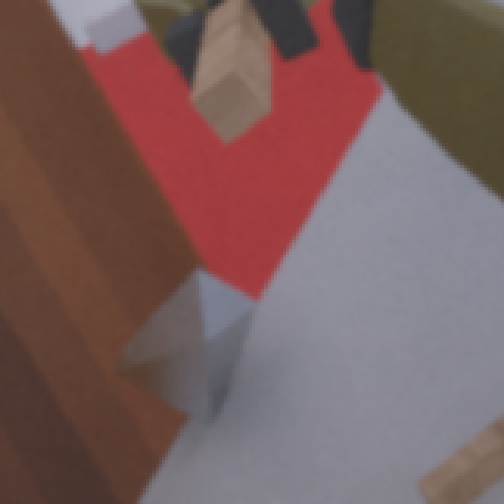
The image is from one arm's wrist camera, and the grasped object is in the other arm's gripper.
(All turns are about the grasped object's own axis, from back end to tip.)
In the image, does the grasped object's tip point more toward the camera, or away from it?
toward

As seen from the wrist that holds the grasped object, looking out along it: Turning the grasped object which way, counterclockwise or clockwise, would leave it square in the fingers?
counterclockwise

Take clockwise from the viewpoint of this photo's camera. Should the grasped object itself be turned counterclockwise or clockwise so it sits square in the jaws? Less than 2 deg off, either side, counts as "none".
clockwise

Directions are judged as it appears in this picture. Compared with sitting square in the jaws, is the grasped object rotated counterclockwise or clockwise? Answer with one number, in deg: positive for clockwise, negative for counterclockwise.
-11
